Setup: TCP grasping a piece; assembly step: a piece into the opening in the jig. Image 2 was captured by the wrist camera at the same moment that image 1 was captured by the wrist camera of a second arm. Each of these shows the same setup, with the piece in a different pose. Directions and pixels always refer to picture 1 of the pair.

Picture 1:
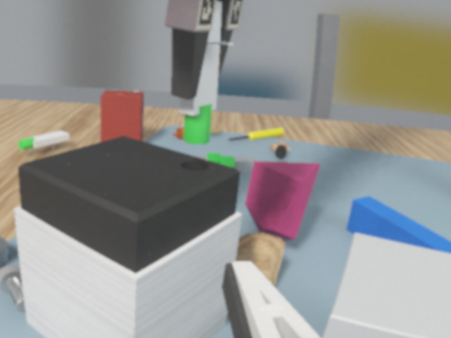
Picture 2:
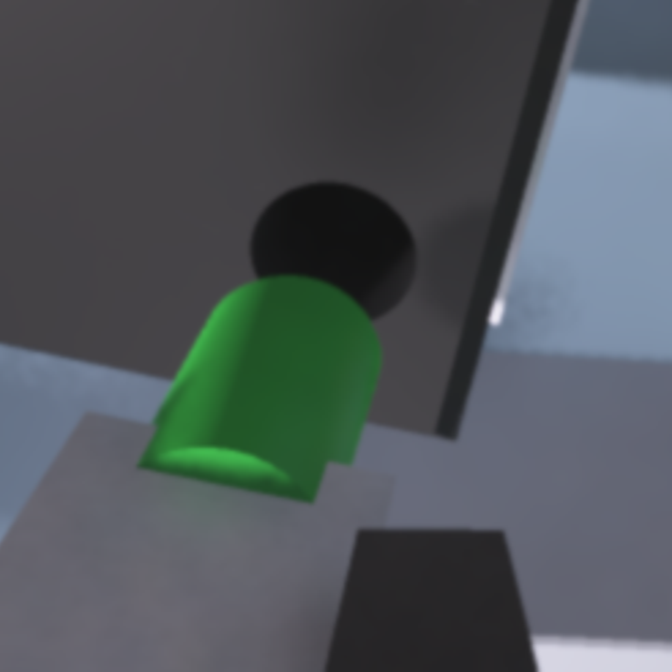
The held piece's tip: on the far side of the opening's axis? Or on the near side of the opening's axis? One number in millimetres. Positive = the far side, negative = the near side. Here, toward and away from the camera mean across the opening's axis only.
0.0
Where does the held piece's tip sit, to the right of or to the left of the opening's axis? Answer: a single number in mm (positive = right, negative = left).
0.0
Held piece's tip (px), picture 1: [196, 140]
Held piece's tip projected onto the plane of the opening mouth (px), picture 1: [194, 165]

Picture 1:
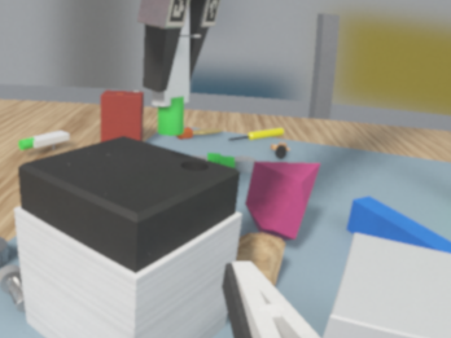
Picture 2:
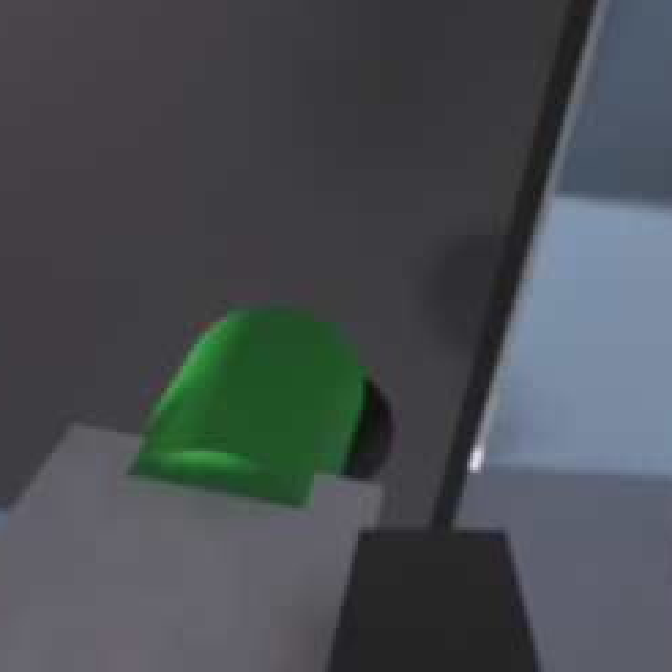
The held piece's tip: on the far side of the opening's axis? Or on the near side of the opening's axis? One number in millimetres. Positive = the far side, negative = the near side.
5.5
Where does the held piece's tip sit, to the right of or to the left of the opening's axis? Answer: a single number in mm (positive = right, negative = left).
-10.7
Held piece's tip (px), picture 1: [170, 133]
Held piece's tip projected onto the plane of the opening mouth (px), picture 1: [169, 160]

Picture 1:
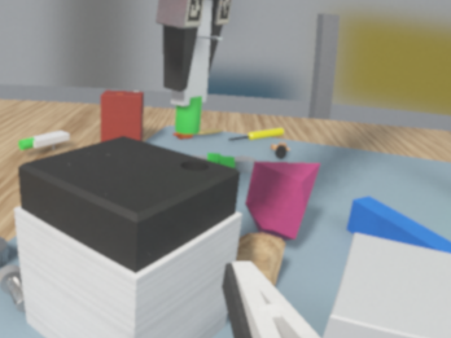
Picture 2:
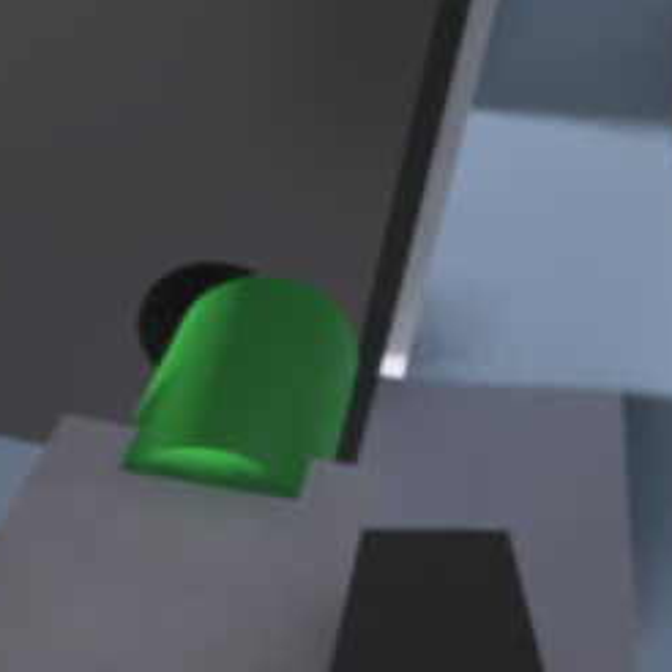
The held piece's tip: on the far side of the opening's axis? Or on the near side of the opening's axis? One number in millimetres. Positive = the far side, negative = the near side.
9.4
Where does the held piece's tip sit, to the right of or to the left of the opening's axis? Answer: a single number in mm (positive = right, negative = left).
-4.1
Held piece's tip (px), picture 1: [187, 131]
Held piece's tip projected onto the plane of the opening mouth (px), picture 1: [185, 157]
